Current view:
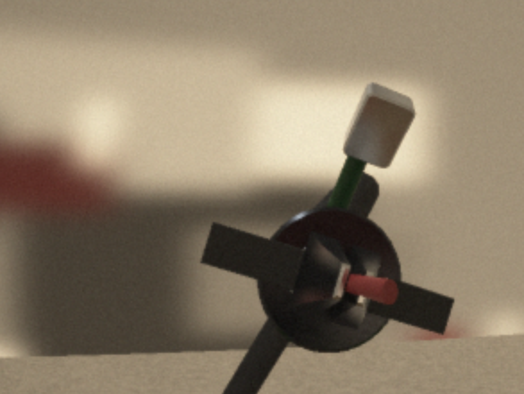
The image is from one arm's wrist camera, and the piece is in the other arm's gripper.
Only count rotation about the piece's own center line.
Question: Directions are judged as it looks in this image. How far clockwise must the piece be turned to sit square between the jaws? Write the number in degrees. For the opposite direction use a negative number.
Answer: 16

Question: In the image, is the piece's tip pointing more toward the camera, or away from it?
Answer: Toward

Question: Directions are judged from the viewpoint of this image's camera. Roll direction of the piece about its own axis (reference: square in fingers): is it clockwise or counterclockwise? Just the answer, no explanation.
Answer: Counterclockwise
